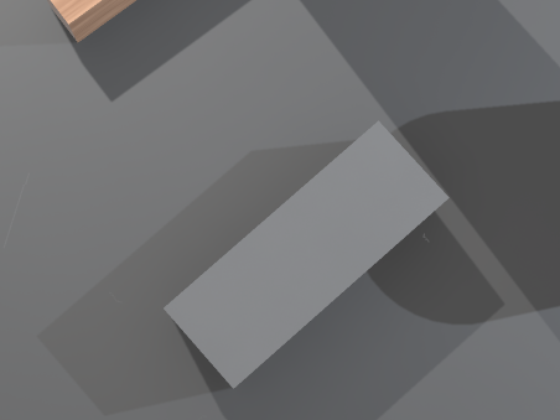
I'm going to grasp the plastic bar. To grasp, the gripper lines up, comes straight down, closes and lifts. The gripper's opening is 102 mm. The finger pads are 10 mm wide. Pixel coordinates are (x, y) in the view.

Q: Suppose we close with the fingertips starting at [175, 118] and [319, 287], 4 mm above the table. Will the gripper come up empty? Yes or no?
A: Yes
